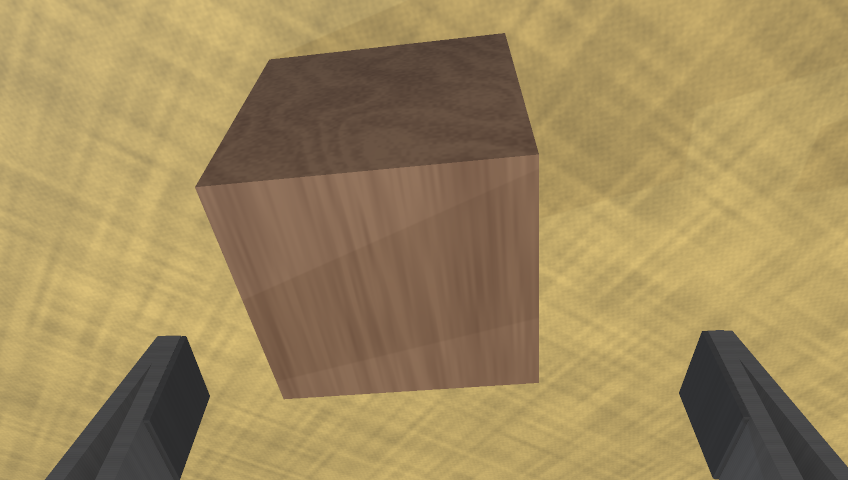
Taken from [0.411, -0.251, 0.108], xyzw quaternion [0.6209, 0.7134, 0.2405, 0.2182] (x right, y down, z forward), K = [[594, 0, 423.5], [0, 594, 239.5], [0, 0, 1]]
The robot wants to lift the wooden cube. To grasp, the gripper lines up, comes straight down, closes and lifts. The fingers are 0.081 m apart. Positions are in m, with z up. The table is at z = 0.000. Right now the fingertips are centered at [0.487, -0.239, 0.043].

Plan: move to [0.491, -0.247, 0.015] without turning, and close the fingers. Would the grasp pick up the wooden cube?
Yes.
